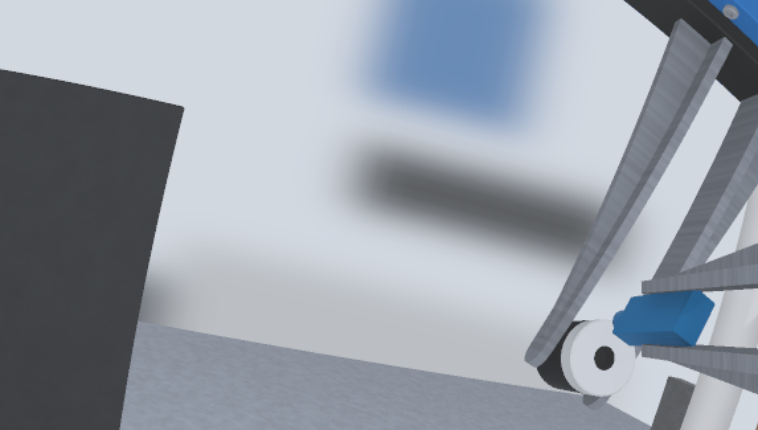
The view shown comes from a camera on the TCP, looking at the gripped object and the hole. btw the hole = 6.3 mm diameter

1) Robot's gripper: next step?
Tilt the gripped object's rear end 3.8° away from the viewer, pivoting on its tip. Move the gripped object 9.0 mm toward the bottom of the picture. Then push it straight in.
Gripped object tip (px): [622, 322]
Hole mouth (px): [604, 358]
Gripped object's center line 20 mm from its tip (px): [663, 319]
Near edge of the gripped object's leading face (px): [612, 321]
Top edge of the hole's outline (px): [604, 345]
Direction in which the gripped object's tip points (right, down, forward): [-0.01, 0.05, 1.00]
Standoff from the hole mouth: 9.2 mm
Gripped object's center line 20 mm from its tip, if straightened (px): [668, 319]
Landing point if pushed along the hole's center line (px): [604, 322]
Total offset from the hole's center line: 9.0 mm
